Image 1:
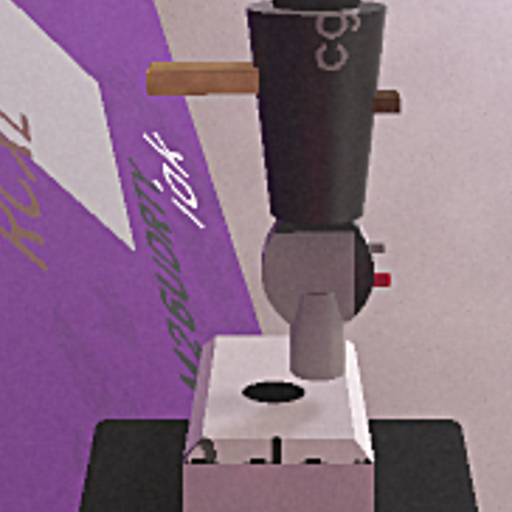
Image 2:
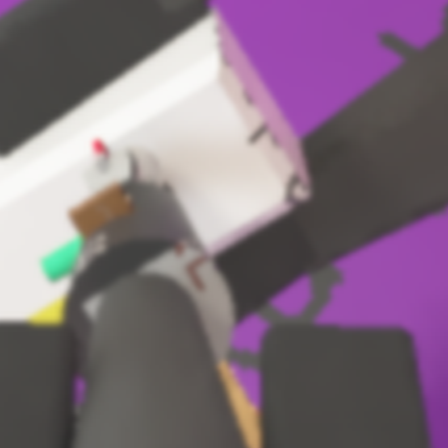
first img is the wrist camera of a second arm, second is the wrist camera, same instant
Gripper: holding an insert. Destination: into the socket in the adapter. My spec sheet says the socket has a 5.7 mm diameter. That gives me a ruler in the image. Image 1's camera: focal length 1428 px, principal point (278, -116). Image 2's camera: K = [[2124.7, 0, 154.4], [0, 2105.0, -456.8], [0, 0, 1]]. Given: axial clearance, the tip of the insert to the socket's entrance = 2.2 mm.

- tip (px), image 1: (317, 371)
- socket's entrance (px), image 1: (273, 392)
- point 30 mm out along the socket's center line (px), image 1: (273, 58)
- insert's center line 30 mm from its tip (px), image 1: (316, 36)
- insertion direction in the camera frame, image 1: [0.00, 1.00, -0.01]
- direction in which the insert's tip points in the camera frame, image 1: [0.00, 1.00, 0.03]
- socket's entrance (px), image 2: (145, 206)
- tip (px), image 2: (132, 172)
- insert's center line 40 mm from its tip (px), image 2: (151, 366)
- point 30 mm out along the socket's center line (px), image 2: (146, 353)
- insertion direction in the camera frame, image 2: [-0.01, -0.05, 1.00]
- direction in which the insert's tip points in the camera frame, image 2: [-0.04, -0.04, 1.00]
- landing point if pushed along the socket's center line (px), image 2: (132, 163)
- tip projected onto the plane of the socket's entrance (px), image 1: (317, 395)

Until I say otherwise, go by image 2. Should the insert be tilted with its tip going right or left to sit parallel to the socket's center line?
right

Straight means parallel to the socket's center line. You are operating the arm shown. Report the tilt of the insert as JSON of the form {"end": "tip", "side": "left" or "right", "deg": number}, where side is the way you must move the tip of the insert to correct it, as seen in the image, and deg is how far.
{"end": "tip", "side": "right", "deg": 2}

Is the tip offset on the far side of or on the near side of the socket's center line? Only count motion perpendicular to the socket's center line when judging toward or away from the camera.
near side

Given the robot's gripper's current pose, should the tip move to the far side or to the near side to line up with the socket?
far side

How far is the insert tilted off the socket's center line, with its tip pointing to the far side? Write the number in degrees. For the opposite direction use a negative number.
1

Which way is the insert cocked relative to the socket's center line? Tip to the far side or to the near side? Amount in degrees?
far side, 1 degree
